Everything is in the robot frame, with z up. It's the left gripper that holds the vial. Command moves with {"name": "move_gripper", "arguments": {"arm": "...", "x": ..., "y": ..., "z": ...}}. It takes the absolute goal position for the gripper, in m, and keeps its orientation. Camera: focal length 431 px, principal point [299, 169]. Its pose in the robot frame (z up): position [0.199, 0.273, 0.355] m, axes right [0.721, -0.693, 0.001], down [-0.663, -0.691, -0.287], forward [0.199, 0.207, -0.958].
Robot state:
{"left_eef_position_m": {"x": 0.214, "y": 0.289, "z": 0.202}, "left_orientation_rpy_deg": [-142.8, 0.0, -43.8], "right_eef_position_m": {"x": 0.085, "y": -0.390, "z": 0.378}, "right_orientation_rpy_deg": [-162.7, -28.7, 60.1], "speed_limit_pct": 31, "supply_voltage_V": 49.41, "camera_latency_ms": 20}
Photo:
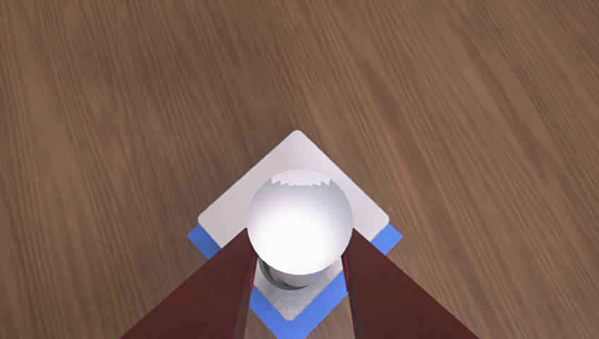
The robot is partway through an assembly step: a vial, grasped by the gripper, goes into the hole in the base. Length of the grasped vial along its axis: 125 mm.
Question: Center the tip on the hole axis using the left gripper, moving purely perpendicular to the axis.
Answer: {"name": "move_gripper", "arguments": {"arm": "left", "x": 0.212, "y": 0.293, "z": 0.202}}
